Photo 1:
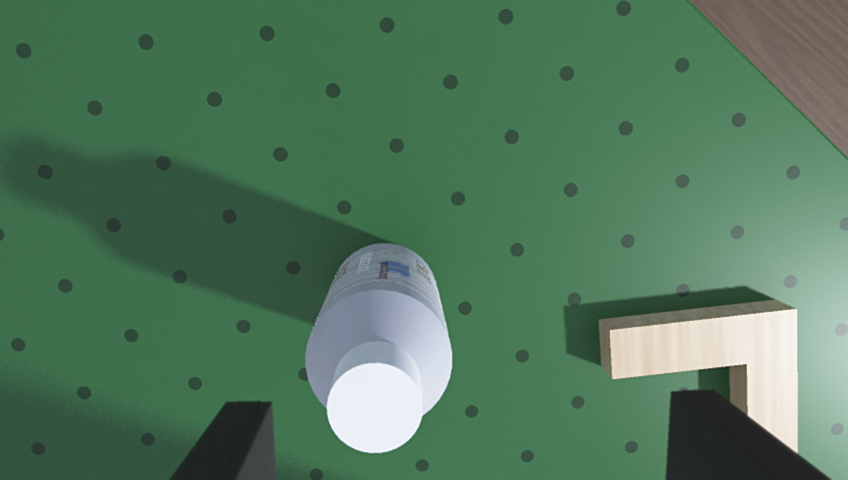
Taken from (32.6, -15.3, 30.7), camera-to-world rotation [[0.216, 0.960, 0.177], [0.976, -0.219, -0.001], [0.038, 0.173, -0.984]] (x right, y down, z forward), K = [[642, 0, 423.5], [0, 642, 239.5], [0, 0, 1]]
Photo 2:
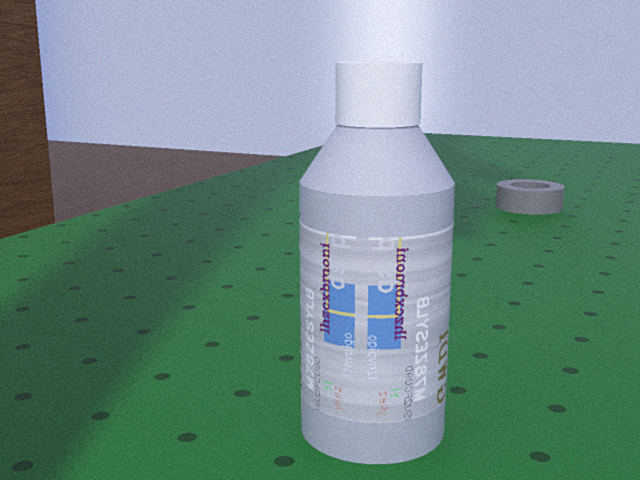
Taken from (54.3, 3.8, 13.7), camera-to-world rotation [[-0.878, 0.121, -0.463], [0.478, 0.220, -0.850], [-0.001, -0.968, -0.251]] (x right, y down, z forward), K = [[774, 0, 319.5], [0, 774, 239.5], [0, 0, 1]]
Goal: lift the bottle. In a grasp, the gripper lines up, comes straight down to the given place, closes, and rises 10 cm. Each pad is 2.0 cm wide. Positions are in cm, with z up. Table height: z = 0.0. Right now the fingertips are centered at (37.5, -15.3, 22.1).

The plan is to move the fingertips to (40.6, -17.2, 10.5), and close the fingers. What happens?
It's held firmly, and lifts cleanly.

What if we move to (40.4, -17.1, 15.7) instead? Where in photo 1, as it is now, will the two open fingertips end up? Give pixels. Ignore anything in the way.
(283, 454) and (510, 447)
